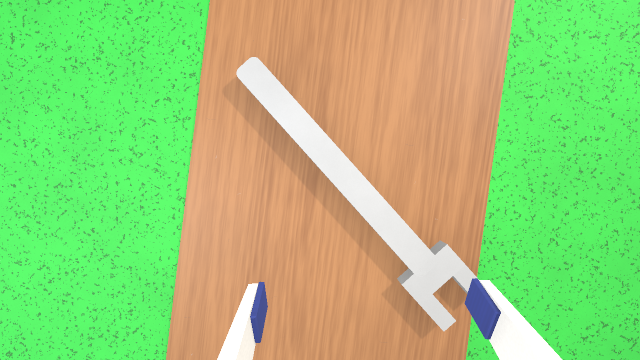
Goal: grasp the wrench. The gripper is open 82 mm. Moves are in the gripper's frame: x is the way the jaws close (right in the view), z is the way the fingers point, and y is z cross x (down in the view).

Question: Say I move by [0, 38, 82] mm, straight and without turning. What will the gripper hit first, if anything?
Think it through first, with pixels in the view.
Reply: Path of the gripper's tip: [366, 292] to [345, 240]
Height above the table: 97 mm to 7 mm
After 84 mm, a finger hits the wrench at [403, 248].
Answer: The wrench

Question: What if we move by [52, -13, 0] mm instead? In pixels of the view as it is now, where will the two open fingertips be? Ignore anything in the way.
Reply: [396, 268] and [607, 264]

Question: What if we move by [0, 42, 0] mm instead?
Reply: [275, 356] and [448, 353]

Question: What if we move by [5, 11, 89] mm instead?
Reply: [296, 205] and [410, 203]

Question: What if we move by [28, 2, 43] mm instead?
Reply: [331, 232] and [479, 230]
